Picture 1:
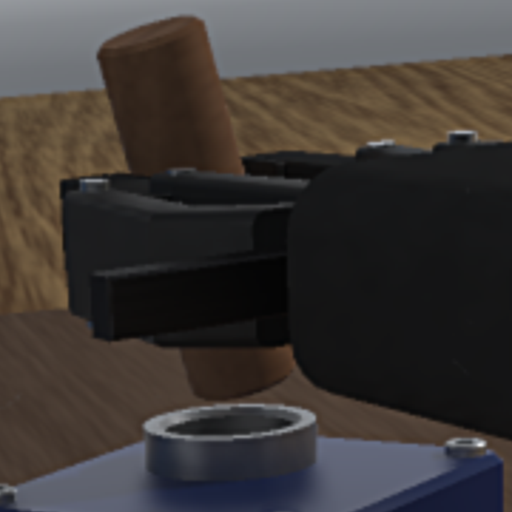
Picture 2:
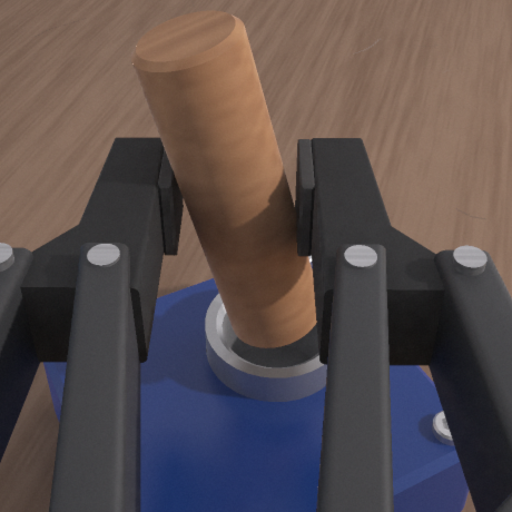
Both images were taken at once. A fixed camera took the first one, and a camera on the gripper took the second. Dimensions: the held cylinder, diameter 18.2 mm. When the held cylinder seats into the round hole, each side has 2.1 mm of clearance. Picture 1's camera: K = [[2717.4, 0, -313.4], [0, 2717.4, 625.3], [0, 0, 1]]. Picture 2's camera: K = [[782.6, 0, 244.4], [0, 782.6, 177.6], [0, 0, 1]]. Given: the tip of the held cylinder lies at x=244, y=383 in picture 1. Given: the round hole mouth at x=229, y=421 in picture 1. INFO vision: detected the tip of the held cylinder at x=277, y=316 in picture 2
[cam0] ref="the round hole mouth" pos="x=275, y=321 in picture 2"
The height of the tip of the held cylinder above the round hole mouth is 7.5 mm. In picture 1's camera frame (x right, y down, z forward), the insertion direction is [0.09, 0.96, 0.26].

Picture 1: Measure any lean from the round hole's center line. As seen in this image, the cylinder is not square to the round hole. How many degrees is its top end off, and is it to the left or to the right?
12 degrees, to the left

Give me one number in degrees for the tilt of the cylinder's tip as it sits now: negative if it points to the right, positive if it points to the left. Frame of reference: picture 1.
-12°

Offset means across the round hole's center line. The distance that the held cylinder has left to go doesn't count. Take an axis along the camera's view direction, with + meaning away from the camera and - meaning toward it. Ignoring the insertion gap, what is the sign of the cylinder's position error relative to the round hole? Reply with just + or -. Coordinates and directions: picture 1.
-

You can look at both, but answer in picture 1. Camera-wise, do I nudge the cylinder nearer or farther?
farther

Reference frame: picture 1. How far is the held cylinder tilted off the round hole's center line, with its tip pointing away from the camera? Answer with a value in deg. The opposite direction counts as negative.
6

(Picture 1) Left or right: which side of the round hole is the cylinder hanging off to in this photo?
right

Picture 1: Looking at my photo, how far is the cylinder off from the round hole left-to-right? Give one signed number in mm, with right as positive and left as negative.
+2.8 mm
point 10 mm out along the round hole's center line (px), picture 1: x=227, y=364
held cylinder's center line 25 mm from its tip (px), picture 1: x=207, y=246
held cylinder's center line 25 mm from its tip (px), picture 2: x=246, y=220
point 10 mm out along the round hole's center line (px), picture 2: x=276, y=287
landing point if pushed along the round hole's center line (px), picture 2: x=276, y=342
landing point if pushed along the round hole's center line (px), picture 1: x=246, y=426

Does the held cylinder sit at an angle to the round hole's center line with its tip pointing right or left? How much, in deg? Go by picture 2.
14° right

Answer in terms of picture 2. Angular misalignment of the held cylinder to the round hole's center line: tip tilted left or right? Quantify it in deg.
14° right
